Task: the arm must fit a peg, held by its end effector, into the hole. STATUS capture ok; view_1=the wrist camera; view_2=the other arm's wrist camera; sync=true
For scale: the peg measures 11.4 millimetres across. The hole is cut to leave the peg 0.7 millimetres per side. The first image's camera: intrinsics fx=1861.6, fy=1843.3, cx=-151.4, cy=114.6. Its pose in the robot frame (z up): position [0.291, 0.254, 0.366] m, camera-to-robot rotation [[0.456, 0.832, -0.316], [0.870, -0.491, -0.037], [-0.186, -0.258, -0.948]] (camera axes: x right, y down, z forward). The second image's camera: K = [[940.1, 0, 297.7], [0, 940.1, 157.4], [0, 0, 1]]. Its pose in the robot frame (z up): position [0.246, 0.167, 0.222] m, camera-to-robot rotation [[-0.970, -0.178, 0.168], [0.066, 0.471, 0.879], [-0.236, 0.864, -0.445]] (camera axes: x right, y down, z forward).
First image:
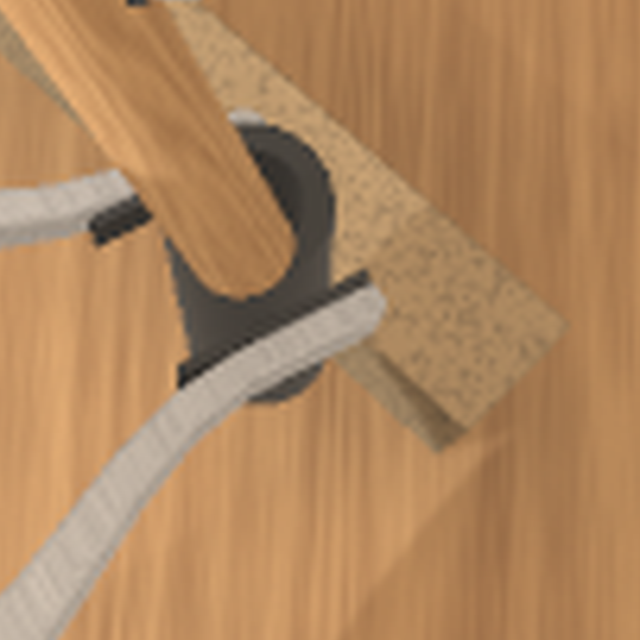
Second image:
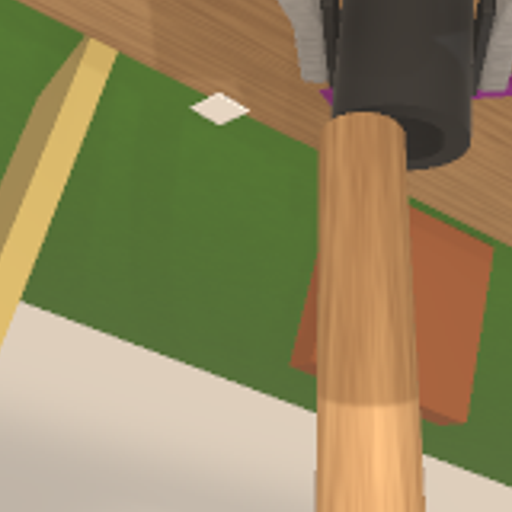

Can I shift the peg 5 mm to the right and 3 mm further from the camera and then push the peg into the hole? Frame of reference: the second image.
No. Swing the peg's back end 4.9° to the left and 8.3° further from the camera, pivoting on its tip. Then make that move, and push it straight in.
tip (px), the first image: (241, 247)
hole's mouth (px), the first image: (245, 201)
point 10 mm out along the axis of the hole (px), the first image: (242, 169)
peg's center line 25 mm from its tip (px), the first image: (188, 166)
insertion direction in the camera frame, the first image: [0.22, 0.38, 0.90]
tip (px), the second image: (361, 138)
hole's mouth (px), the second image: (399, 139)
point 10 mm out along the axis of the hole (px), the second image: (395, 206)
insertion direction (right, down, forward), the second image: [0.10, -0.89, 0.44]
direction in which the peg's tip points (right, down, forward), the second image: [0.02, -0.82, 0.57]
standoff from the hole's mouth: 2 mm
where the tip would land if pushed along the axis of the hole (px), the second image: (362, 125)
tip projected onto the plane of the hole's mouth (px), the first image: (241, 252)
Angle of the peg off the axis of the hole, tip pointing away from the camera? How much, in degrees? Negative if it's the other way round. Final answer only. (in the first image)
-1.1
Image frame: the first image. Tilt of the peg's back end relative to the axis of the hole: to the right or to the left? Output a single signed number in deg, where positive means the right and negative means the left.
-9.6
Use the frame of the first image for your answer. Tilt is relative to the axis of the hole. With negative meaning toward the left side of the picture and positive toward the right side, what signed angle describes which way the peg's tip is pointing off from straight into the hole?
+9.6°
